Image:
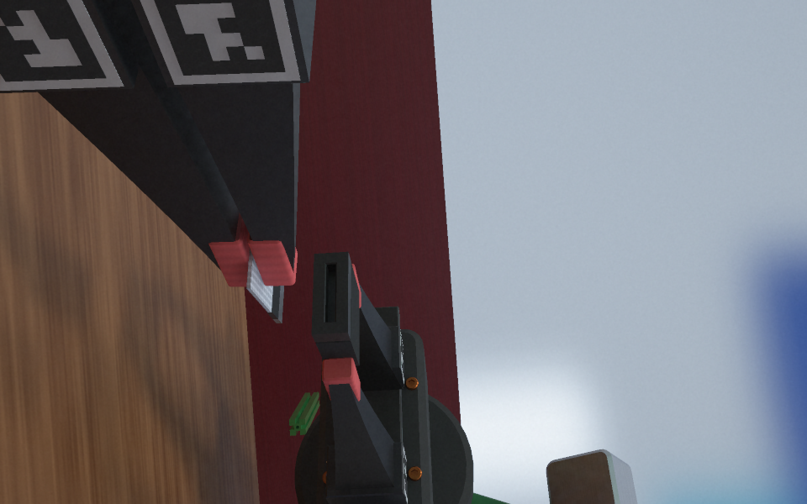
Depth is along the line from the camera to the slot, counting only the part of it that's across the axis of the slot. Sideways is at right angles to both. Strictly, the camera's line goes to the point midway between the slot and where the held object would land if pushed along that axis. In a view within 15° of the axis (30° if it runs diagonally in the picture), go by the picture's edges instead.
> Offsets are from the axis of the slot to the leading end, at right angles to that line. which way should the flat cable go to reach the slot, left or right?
right
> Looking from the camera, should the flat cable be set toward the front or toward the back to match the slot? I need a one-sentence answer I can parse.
It should be set toward the back.
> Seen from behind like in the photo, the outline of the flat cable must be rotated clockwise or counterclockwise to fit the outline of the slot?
counterclockwise
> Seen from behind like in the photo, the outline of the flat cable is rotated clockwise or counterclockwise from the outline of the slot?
clockwise
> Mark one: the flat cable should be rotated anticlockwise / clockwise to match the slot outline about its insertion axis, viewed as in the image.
anticlockwise
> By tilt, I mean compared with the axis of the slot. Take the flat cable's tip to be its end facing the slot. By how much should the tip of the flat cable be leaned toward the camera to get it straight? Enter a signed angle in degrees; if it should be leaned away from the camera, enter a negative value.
10°
